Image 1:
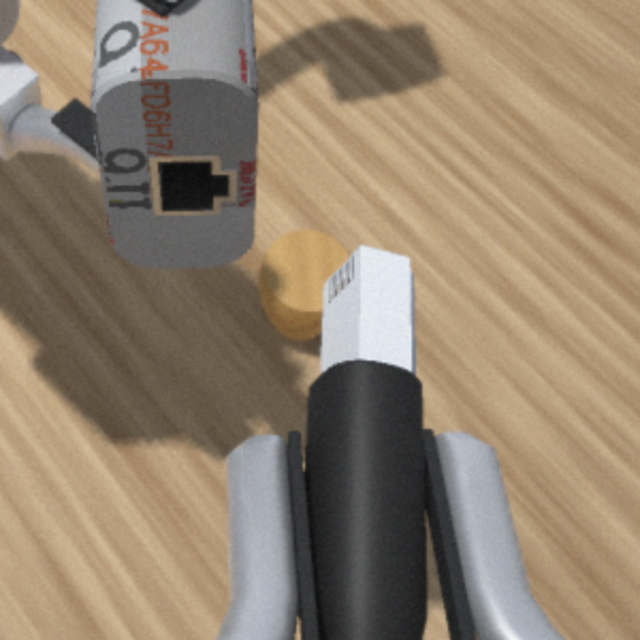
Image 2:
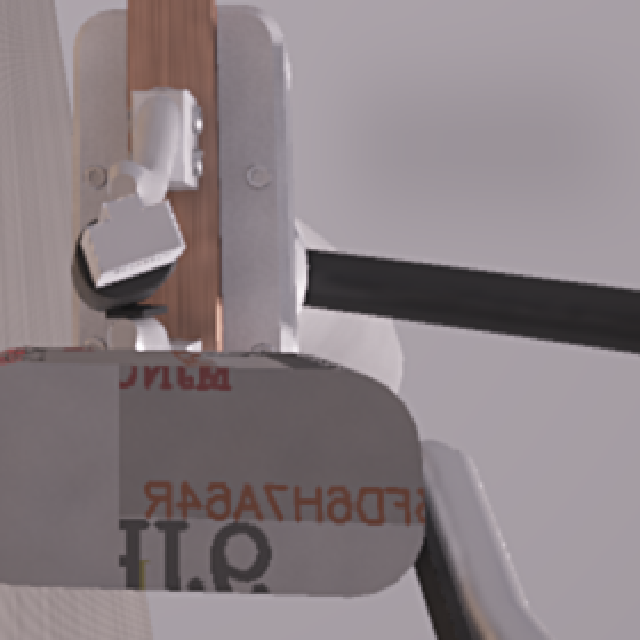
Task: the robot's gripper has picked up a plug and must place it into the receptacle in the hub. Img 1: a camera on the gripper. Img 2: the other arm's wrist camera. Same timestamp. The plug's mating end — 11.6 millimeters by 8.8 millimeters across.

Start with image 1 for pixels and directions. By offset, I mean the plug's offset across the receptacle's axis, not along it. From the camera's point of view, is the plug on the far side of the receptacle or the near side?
The far side

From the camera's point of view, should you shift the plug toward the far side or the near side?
The near side

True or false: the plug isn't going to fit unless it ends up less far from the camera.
True

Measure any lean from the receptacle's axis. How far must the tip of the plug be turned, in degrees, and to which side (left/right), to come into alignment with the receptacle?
7 degrees, left

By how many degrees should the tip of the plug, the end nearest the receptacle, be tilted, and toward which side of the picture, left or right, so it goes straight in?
7° to the left

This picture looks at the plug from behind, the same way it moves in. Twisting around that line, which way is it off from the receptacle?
Clockwise.

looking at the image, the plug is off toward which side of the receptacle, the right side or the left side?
the right side
